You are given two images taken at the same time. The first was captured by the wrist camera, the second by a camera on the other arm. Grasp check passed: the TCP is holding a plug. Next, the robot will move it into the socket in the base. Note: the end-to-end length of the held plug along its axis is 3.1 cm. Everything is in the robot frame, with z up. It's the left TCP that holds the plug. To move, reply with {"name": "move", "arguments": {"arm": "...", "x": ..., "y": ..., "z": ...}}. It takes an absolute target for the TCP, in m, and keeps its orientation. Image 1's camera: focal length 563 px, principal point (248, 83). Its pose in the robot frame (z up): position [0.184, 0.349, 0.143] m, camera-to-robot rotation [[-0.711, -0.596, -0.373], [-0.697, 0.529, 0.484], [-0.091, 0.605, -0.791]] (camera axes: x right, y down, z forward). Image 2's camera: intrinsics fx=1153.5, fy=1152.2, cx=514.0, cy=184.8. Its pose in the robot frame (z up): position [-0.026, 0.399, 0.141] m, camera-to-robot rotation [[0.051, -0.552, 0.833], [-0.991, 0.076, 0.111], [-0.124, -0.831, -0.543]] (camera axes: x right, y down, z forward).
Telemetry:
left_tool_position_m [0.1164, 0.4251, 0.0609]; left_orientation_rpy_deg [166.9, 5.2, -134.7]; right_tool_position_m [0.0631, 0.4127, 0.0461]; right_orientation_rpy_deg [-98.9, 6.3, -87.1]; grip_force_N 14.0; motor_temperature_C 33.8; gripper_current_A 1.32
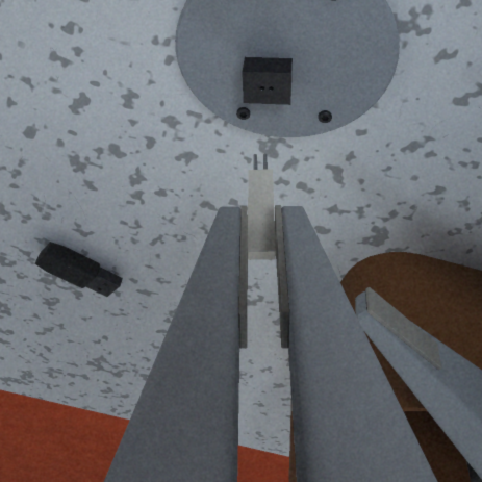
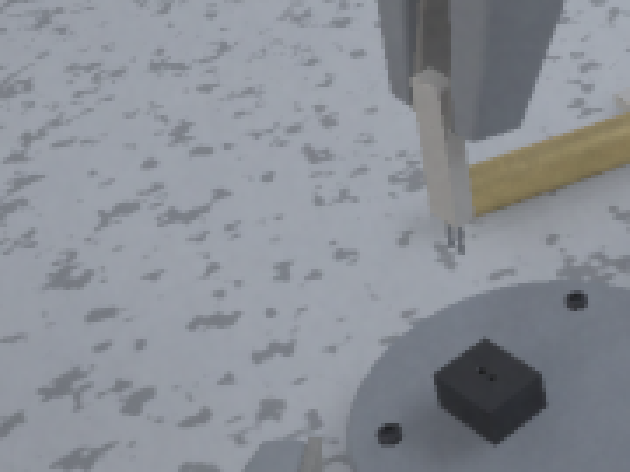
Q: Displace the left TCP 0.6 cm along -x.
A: {"name": "move", "arguments": {"arm": "left", "x": 0.1104, "y": 0.4251, "z": 0.0609}}
